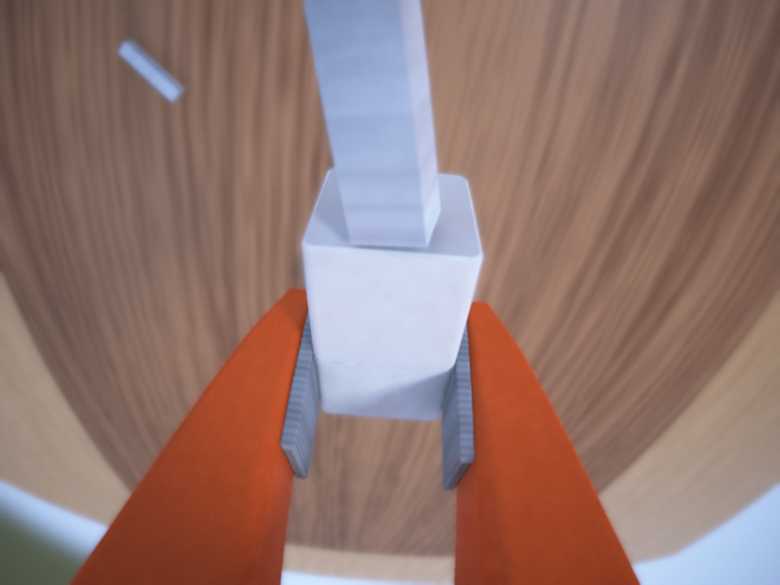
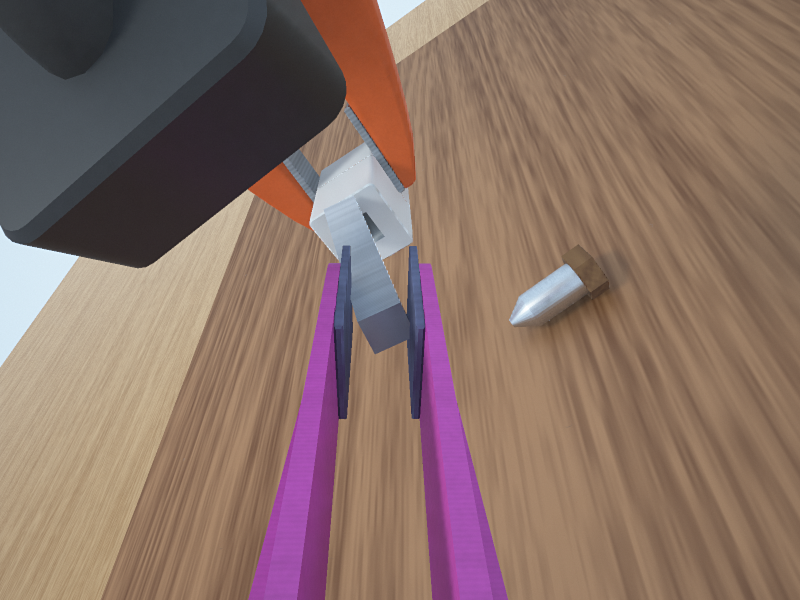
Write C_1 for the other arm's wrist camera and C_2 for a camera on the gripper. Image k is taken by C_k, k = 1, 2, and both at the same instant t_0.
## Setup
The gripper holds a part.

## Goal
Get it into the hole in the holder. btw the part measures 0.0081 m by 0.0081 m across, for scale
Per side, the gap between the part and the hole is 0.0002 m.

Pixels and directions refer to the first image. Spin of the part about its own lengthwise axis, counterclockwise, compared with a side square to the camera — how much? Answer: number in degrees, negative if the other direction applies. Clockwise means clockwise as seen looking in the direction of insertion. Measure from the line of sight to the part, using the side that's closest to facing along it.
-18
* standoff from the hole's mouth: 1 mm
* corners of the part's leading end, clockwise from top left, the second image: (323, 209), (353, 195), (366, 222), (337, 236)
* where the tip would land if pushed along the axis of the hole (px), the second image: (345, 214)
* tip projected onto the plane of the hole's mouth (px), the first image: (397, 234)

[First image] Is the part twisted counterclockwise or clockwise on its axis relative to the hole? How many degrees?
clockwise, 12°

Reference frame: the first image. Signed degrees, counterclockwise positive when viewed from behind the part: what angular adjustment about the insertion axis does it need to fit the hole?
+12
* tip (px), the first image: (397, 226)
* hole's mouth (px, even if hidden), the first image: (395, 204)

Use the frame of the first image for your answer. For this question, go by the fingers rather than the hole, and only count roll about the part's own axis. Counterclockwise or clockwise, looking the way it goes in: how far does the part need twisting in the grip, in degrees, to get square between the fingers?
clockwise, 22 degrees

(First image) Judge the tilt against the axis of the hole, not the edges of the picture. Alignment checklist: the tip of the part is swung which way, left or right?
right

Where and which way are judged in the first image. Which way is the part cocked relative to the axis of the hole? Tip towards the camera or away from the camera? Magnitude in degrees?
towards, 5°

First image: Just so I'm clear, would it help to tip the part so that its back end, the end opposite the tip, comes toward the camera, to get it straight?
Yes
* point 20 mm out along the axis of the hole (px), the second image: (359, 274)
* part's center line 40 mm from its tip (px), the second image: (376, 301)
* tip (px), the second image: (345, 216)

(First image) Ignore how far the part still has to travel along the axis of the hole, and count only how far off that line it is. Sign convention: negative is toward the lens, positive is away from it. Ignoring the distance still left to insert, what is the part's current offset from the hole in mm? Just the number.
-7

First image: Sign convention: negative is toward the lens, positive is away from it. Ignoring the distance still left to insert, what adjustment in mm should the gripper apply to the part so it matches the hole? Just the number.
7
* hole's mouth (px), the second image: (361, 232)
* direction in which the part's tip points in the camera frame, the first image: [0.13, 0.78, 0.61]
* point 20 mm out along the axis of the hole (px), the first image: (408, 41)
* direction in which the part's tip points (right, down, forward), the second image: [-0.23, -0.52, 0.82]

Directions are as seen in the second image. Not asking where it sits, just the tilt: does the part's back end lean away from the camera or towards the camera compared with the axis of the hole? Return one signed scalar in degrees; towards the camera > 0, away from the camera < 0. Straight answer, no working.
3
